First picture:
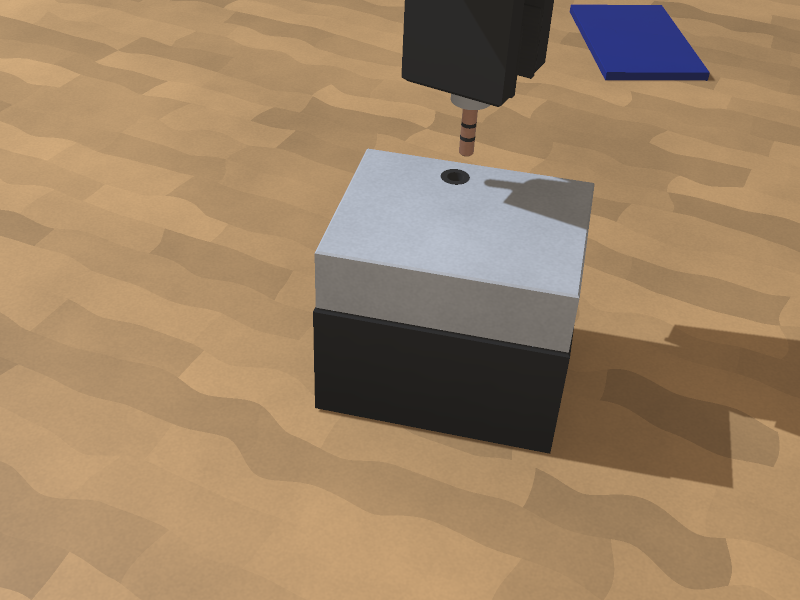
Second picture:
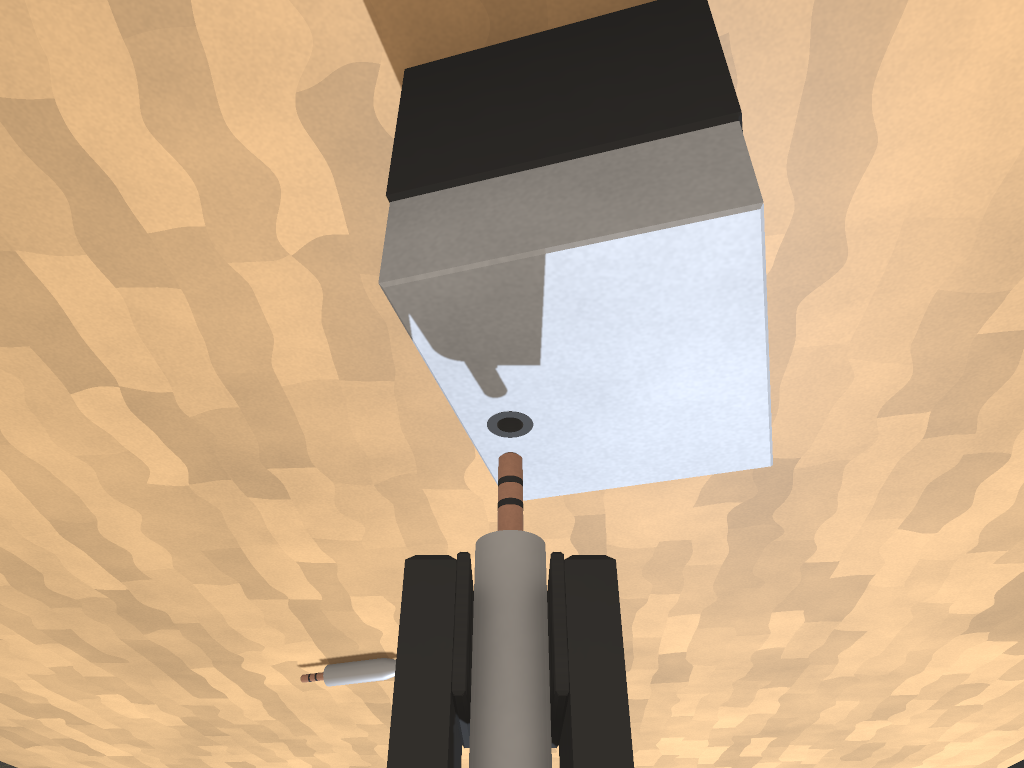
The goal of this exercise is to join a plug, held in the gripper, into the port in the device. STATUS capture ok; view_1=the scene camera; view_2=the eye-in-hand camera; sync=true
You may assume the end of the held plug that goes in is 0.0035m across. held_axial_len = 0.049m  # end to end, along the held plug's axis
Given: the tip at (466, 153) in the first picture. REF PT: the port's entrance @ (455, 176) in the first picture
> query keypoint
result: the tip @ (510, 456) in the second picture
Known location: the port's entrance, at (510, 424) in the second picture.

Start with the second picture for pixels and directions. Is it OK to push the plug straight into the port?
Not yet. Shift the plug 2.3 mm farther from the camera. Then push it straight in.
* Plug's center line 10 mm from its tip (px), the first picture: (469, 116)
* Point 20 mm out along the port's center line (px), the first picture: (461, 101)
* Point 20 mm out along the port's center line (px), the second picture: (510, 545)
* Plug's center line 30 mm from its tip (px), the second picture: (510, 667)
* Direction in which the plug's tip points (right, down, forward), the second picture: [0.00, -0.79, 0.61]
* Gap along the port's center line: 7.1 mm
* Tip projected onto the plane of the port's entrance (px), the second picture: (510, 416)
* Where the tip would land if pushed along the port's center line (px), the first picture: (463, 179)
